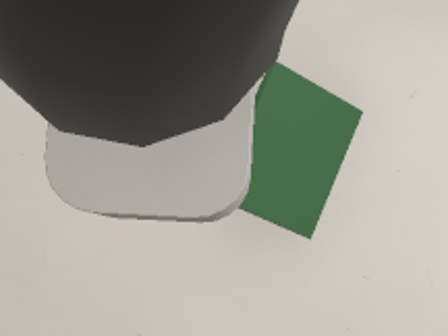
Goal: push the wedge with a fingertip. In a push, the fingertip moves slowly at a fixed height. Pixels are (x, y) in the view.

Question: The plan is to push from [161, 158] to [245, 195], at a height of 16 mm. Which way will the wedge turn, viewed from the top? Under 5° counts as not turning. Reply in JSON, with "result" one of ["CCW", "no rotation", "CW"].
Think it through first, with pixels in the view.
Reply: In the view, it goes mostly right.
The center of mass is at [277, 146].
The push's line passes below the center of mass.
Pushing right, below the center of mass, turns it counterclockwise.
Answer: {"result": "CCW"}
